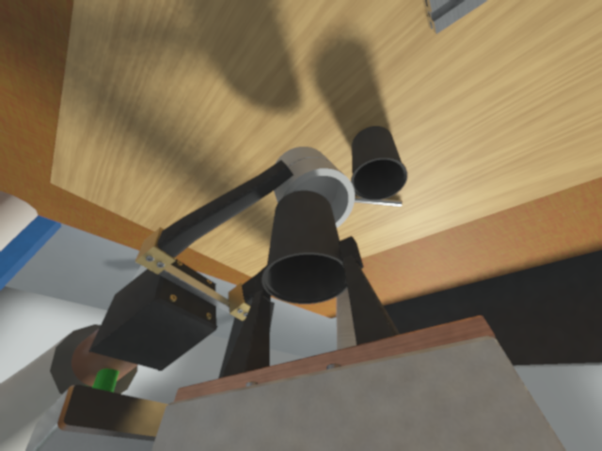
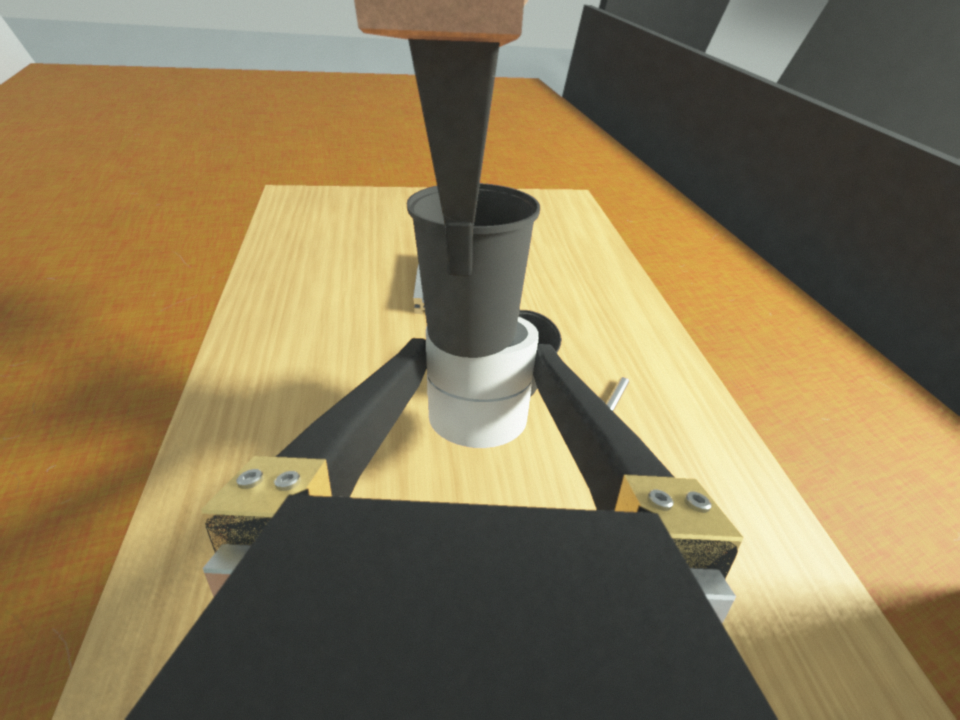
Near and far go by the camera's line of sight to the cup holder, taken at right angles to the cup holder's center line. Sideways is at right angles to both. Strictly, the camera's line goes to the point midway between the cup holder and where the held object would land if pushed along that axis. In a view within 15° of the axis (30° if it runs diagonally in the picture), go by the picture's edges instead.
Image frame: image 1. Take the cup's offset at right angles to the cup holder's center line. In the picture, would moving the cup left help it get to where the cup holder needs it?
No
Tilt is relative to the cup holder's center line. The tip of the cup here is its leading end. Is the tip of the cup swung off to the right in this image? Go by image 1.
Yes.
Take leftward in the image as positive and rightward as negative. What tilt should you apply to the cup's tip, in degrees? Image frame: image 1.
14°
